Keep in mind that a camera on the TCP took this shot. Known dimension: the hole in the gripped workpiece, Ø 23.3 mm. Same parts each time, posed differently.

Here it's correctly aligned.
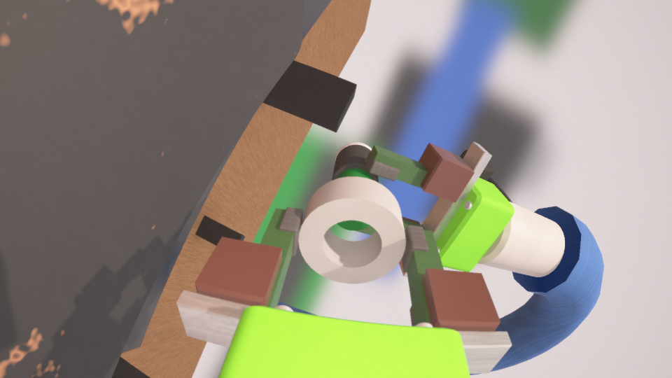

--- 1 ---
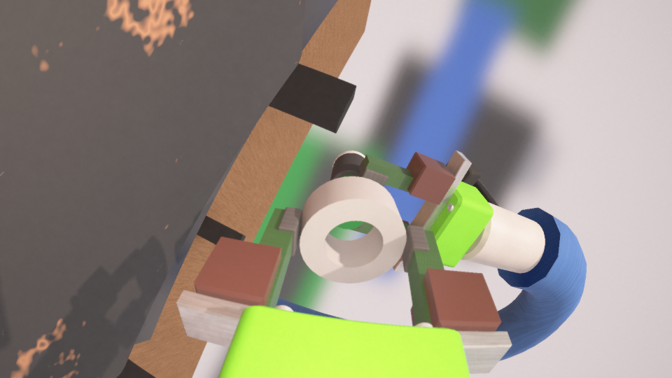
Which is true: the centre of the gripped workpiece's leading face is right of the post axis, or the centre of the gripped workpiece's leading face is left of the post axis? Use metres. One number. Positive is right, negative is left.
+0.0011

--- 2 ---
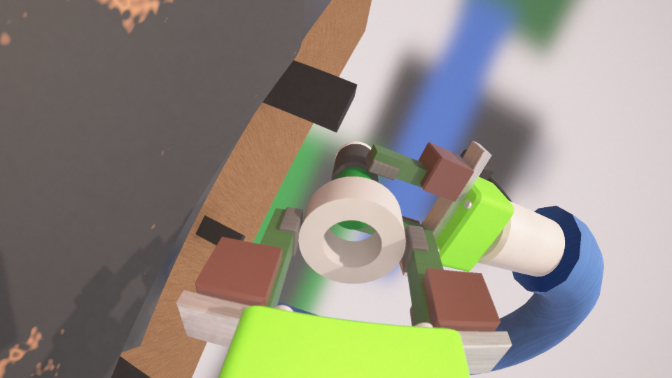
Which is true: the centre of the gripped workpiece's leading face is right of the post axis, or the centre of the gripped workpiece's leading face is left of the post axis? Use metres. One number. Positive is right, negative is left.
+0.0003
